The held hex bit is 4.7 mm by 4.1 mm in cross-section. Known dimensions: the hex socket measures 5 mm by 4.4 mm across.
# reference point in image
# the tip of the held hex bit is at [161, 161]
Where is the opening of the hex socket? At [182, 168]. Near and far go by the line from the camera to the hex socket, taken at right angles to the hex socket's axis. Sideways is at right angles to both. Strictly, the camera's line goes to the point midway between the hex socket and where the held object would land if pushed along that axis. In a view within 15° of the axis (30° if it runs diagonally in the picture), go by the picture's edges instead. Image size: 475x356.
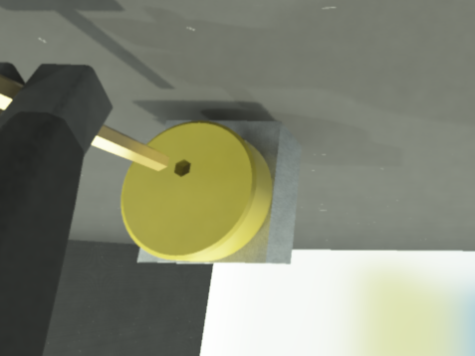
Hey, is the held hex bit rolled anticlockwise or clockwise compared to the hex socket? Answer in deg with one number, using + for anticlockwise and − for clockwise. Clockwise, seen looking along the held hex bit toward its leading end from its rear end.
-2
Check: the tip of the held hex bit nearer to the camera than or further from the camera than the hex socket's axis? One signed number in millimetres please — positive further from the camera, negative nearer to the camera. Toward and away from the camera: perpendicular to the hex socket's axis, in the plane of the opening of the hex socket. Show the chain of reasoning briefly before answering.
Leading end at [161, 161], hex socket at [182, 168]
Gap along the axis ≈ 12.4 mm
Pushed straight in, it lands at [179, 169]
Its miss has a component of 2.0 px further from the camera
Scale that way ≈ 3.3 px/mm
Offset = 2.0 / 3.3 = 0.6 mm
Final answer: 0.6
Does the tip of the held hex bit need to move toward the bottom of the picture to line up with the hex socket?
No
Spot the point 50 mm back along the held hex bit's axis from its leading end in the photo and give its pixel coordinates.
[43, 110]
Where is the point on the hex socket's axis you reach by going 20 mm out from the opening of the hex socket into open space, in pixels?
[152, 154]
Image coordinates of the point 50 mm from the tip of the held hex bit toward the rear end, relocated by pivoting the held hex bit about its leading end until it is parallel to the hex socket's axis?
[43, 110]
